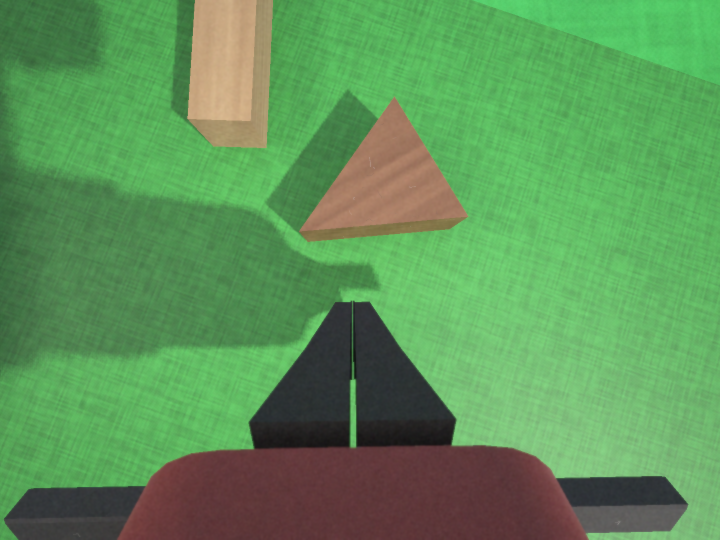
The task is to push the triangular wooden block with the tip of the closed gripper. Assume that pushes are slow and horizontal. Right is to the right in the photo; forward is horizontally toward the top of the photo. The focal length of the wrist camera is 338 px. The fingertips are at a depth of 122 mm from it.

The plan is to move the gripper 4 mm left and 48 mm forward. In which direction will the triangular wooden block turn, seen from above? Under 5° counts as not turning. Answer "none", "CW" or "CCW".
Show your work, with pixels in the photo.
The push goes from (352, 314) to (341, 183).
In the photo, it goes mostly up.
The center of mass is at (384, 190).
The push's line passes left of the center of mass.
Pushing up, left of the center of mass, turns it clockwise.
Answer: CW
